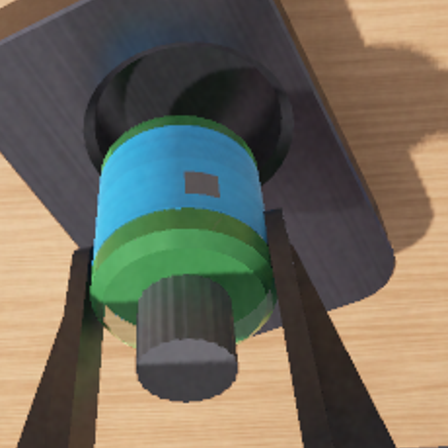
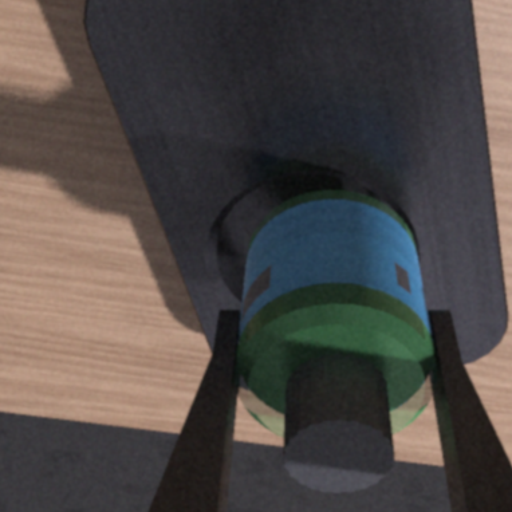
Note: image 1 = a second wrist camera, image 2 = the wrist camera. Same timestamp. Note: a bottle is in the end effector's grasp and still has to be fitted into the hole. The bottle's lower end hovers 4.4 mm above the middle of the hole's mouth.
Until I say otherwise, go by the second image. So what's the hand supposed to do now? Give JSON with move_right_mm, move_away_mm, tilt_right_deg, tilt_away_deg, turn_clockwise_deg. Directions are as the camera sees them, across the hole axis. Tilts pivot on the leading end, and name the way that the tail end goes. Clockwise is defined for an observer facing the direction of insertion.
{"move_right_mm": -3.6, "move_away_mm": 5.4, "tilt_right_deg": 0, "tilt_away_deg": 0, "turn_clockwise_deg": 0}
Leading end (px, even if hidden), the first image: [178, 173]
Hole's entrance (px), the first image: [188, 133]
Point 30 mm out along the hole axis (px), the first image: [195, 245]
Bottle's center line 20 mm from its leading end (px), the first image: [181, 247]
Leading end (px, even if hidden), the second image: [331, 253]
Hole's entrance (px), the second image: [312, 262]
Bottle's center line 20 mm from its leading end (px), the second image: [334, 329]
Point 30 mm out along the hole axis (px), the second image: [312, 379]
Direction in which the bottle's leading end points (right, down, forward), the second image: [0.00, -0.55, 0.83]
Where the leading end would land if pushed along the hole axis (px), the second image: [330, 239]
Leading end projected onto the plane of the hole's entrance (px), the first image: [178, 159]

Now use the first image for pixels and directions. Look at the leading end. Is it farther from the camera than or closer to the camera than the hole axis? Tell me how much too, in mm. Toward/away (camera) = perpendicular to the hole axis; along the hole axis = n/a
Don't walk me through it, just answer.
6 mm farther

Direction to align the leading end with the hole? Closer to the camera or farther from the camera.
Closer
